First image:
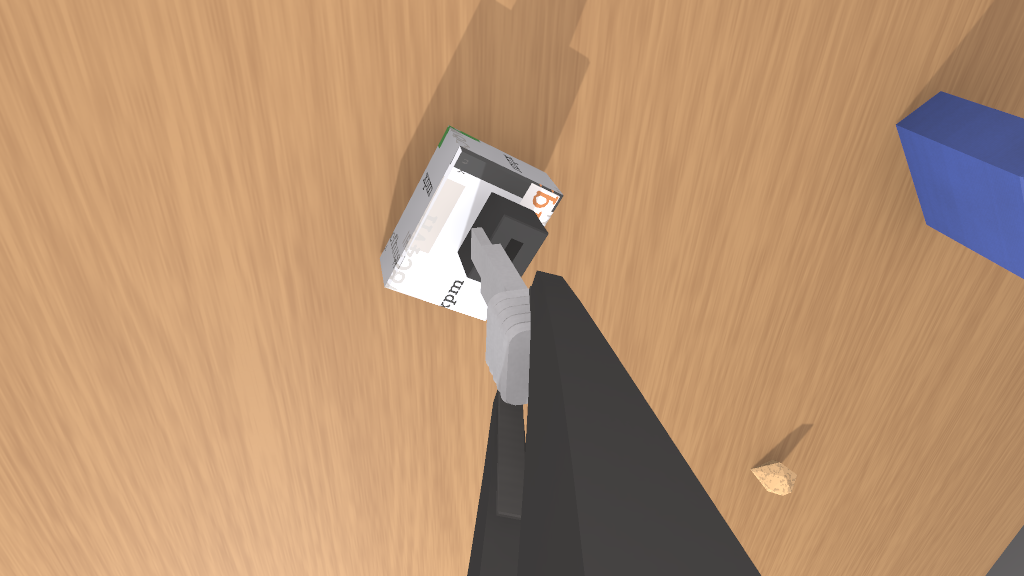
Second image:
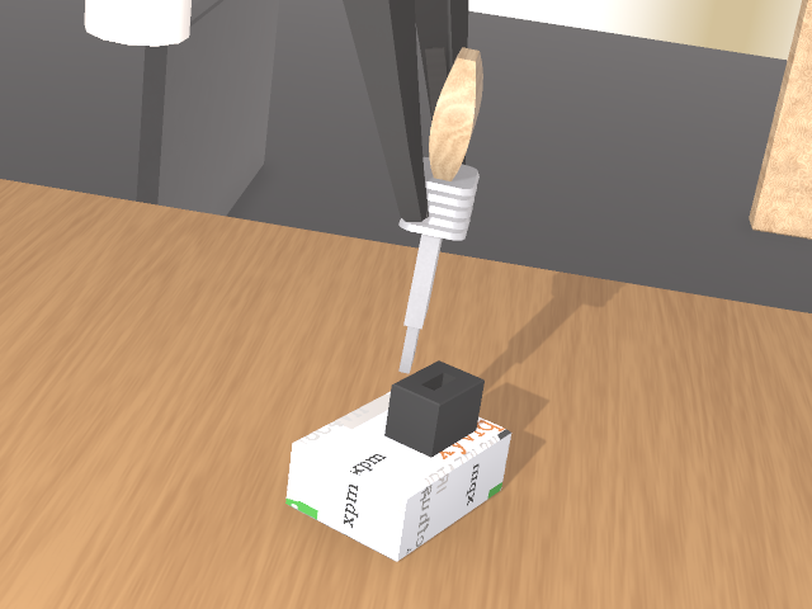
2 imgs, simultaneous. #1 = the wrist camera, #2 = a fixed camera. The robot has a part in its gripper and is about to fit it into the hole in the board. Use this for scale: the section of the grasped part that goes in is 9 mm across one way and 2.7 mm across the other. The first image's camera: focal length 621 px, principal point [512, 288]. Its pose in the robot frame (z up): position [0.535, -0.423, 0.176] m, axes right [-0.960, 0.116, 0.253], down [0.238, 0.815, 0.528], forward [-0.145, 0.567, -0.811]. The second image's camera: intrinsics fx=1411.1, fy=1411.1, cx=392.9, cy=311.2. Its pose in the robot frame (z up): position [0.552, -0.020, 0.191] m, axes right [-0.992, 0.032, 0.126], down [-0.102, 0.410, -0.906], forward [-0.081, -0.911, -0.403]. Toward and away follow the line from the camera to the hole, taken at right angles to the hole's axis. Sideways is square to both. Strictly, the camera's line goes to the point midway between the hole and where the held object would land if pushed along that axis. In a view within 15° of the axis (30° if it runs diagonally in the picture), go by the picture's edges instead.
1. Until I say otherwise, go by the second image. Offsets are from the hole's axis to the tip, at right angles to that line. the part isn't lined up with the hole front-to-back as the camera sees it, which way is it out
back, away from the camera
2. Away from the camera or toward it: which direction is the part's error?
Away from the camera.
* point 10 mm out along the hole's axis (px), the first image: [517, 275]
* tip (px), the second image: [406, 365]
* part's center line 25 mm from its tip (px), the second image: [424, 276]
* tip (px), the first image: [475, 242]
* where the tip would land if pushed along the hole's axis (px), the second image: [406, 366]
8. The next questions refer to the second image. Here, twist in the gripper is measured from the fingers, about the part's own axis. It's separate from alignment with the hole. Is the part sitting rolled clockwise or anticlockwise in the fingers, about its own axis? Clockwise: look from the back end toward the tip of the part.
anticlockwise
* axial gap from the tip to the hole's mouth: 0 mm
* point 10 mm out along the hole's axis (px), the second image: [444, 345]
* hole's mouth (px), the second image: [439, 381]
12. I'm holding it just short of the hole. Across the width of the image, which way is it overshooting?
To the left.
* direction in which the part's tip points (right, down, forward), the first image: [-0.30, -0.52, 0.80]
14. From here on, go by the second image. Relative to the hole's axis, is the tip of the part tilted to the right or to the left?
left
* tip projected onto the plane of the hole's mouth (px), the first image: [475, 242]
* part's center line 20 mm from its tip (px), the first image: [497, 281]
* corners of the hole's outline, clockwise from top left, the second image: [420, 384], [443, 372], [456, 378], [434, 390]
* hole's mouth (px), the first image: [508, 256]
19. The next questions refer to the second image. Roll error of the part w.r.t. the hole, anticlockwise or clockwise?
anticlockwise
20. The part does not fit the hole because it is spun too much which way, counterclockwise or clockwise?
counterclockwise
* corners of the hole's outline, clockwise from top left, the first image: [511, 238], [523, 243], [505, 273], [492, 269]
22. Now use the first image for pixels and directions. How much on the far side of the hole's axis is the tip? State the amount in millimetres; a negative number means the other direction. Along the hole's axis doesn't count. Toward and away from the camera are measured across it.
-8
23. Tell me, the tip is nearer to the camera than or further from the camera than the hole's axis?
nearer
